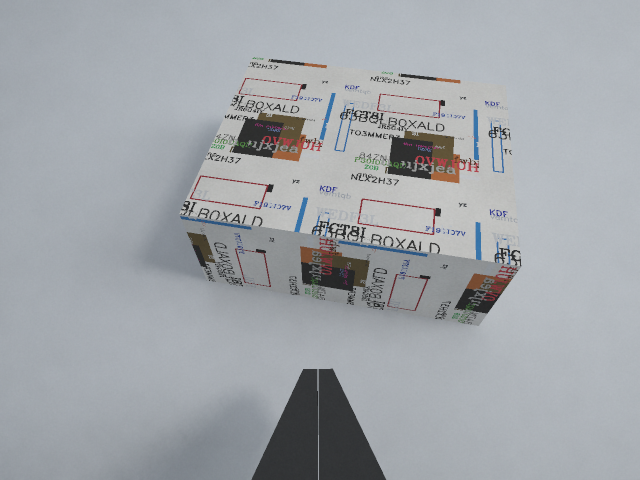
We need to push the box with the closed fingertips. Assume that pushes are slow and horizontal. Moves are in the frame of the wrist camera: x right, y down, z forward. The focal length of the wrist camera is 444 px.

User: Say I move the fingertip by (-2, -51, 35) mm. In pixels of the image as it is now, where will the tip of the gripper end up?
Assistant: (313, 214)

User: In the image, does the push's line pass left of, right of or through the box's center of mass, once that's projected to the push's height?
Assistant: Left of it

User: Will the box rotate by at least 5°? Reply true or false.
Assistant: true

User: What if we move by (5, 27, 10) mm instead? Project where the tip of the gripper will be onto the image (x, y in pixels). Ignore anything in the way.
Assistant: (335, 472)

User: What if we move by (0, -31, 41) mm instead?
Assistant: (318, 267)

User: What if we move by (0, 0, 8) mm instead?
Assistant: (318, 382)

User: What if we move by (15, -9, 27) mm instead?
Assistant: (363, 337)

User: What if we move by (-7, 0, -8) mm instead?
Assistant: (290, 401)

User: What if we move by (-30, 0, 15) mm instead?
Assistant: (220, 374)
